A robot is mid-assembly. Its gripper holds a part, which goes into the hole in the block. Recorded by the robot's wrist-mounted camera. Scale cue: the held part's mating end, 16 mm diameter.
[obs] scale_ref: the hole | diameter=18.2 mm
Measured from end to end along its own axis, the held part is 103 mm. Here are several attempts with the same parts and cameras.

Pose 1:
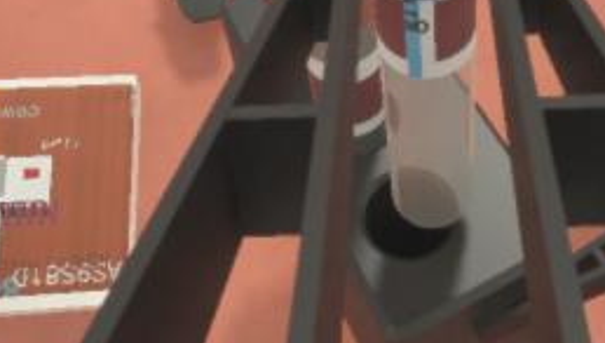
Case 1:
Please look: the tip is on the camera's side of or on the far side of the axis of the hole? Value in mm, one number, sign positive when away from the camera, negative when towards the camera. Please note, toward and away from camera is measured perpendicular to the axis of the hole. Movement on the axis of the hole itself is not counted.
0.5
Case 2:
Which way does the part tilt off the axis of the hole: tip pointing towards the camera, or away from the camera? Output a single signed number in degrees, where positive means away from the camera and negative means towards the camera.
0
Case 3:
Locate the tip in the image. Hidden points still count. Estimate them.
(432, 192)
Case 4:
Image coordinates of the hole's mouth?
(408, 212)
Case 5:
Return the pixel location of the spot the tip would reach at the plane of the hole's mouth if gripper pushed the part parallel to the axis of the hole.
(433, 209)
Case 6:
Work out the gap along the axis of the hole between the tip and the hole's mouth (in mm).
6.8

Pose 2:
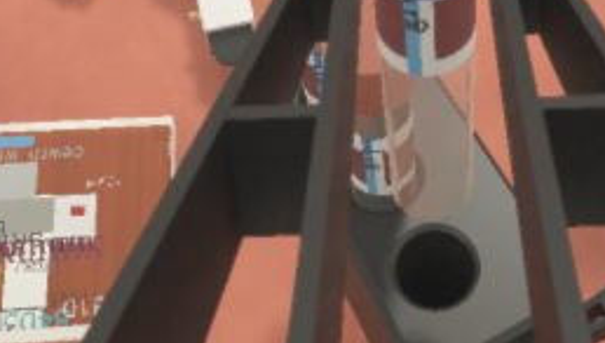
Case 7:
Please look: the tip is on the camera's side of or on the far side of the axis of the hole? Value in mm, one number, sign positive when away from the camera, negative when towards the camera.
0.0
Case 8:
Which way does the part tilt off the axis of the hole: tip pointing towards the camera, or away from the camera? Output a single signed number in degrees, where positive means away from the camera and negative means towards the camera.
0
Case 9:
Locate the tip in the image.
(431, 186)
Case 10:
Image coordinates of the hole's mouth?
(434, 265)
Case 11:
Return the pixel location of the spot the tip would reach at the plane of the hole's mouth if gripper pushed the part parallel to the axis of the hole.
(434, 265)
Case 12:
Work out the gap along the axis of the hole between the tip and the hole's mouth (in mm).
36.5

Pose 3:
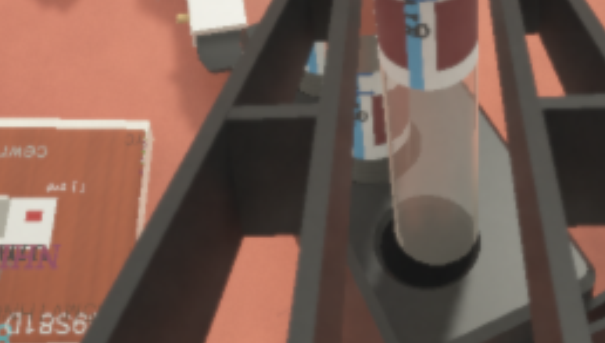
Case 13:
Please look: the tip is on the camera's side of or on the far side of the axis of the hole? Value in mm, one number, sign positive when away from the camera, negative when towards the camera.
1.6
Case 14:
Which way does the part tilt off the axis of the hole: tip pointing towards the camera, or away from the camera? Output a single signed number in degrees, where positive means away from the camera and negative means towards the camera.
2
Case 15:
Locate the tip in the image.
(436, 228)
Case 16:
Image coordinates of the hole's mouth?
(427, 240)
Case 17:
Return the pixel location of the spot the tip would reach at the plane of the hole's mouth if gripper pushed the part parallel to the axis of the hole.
(437, 233)
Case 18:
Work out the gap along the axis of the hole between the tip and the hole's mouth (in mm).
1.5

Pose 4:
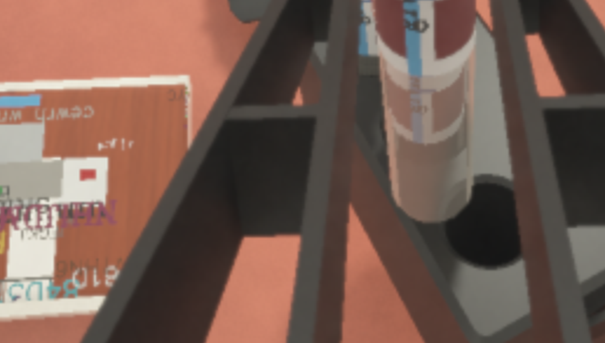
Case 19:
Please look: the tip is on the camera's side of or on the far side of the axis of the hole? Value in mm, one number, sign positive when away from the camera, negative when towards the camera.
2.5
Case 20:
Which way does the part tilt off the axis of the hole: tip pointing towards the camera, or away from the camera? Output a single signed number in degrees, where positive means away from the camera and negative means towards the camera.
0
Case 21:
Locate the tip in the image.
(431, 186)
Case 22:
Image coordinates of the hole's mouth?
(488, 220)
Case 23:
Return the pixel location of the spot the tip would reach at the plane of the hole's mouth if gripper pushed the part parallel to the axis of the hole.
(432, 207)
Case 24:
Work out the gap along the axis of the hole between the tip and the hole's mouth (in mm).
8.7

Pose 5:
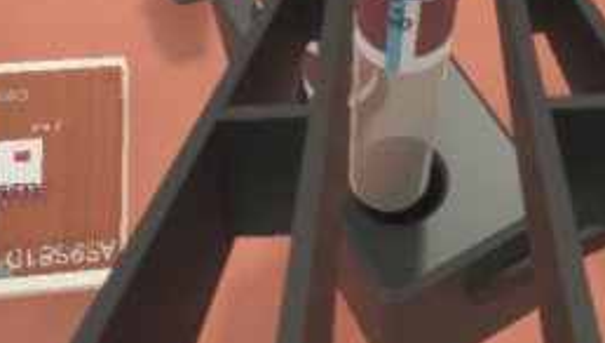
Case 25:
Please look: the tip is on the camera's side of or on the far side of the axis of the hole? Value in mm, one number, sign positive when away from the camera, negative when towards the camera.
-1.8
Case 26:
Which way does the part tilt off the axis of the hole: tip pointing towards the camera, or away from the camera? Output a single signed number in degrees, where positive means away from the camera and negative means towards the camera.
2
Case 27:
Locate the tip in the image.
(388, 175)
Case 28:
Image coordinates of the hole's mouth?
(399, 179)
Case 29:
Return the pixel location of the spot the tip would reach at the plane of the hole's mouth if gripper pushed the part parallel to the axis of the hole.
(389, 189)
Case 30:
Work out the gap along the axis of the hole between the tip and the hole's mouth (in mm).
5.6

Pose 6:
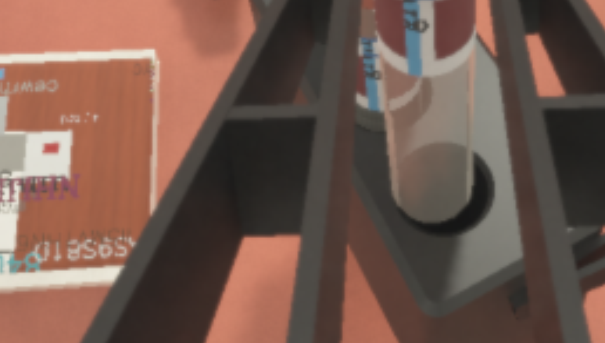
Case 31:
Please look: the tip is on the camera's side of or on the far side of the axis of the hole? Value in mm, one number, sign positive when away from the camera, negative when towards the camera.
-0.3
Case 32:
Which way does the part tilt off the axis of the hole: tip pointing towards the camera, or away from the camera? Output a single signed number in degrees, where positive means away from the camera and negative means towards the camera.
0
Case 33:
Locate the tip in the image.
(431, 186)
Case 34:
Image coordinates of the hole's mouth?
(443, 187)
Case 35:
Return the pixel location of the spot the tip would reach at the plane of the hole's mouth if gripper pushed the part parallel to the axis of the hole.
(431, 189)
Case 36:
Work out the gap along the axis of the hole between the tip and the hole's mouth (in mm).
1.1
